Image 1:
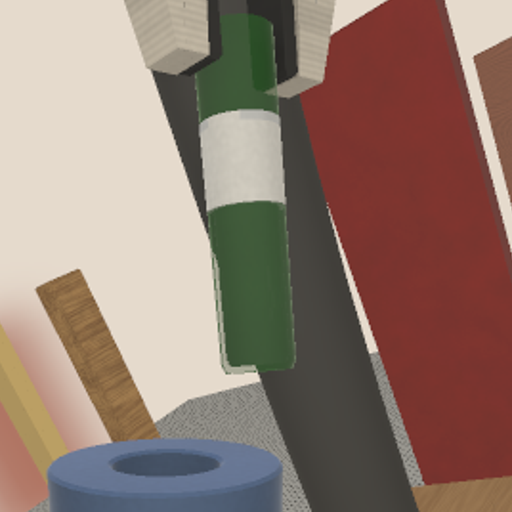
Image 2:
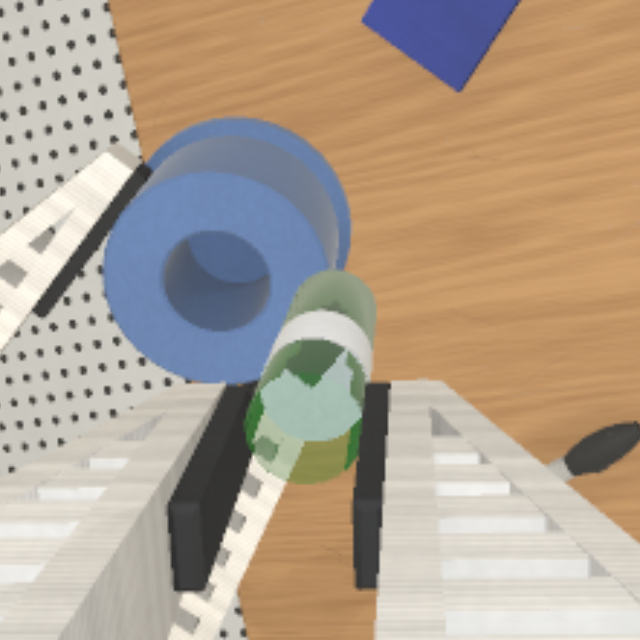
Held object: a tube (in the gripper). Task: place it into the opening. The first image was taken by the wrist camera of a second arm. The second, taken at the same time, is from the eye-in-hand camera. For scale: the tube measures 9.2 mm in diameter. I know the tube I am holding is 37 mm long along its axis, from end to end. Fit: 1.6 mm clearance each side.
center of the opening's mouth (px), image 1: (166, 461)
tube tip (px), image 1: (259, 371)
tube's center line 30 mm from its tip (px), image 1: (237, 103)
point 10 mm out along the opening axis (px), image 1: (163, 373)
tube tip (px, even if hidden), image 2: (334, 308)
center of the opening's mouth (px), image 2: (216, 284)
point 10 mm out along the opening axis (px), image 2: (201, 316)
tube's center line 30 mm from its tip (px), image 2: (312, 398)
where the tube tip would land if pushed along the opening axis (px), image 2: (339, 279)
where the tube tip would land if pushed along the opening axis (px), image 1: (258, 443)

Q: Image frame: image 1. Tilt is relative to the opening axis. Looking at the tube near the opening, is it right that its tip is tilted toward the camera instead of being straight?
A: Yes

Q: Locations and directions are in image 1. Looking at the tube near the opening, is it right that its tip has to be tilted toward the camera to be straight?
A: No

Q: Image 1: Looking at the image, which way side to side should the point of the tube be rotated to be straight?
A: Left

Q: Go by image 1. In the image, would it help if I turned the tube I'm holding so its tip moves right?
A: No

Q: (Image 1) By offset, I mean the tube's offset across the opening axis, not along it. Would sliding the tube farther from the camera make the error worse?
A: Yes

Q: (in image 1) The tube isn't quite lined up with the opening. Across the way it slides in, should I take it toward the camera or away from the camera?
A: toward

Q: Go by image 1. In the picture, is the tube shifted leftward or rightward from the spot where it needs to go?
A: It's shifted rightward.

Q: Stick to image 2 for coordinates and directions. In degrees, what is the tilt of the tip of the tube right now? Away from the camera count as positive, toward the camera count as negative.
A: +7°

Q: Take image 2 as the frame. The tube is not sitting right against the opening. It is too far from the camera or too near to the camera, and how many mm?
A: Too near to the camera, by 5.0 mm.

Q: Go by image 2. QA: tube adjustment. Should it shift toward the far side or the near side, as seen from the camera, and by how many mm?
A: Far side, 5.0 mm
